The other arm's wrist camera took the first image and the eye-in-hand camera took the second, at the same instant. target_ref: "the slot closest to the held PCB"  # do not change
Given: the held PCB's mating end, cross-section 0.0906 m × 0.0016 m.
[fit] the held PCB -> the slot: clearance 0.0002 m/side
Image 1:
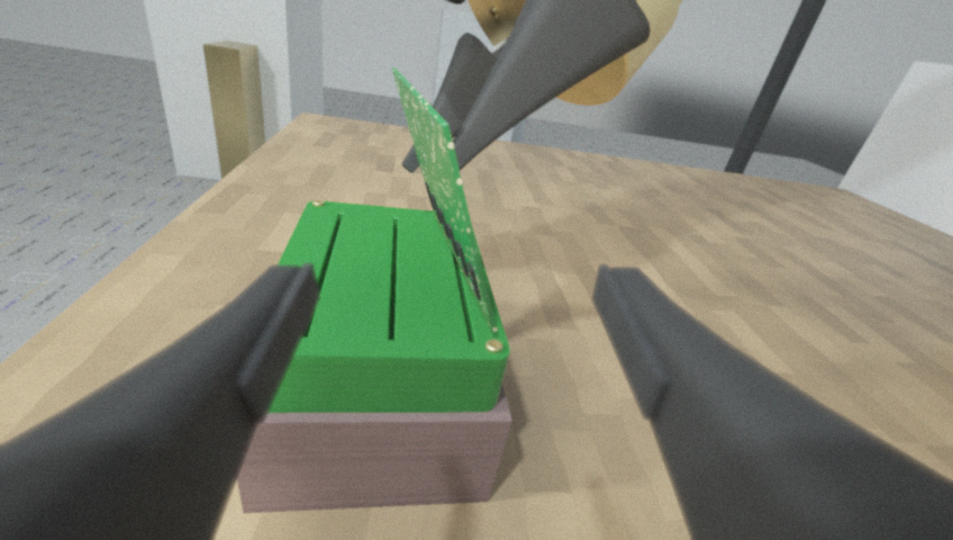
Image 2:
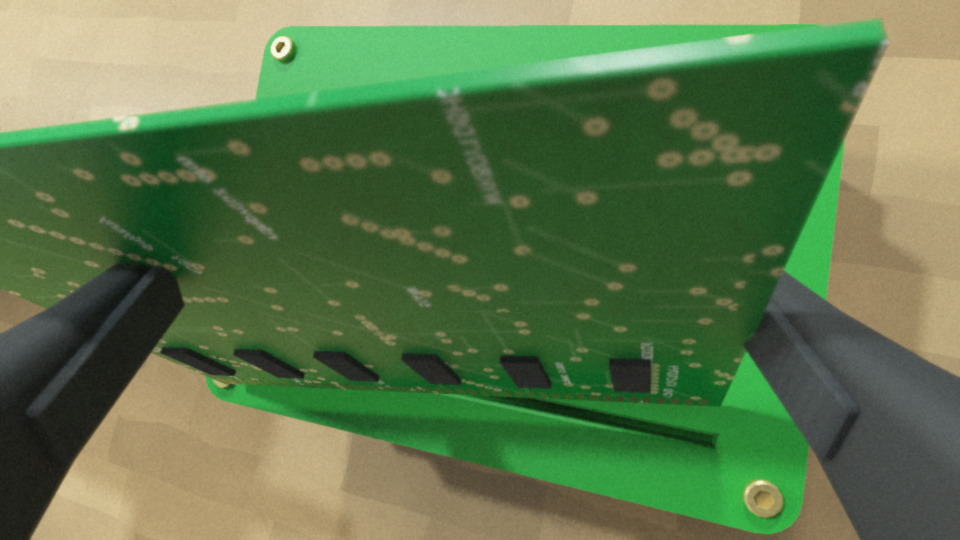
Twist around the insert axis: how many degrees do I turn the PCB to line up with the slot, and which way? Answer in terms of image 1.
9°, clockwise
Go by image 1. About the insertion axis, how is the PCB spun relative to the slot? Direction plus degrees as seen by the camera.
CCW 9°
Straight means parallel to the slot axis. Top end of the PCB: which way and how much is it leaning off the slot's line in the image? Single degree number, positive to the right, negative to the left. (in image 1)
-20°
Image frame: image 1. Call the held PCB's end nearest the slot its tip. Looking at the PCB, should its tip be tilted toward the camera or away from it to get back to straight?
toward
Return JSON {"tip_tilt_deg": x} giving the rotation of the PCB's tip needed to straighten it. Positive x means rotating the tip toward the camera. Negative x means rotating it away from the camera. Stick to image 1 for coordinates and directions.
{"tip_tilt_deg": 7}
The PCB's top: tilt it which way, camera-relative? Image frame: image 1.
Away from the camera.
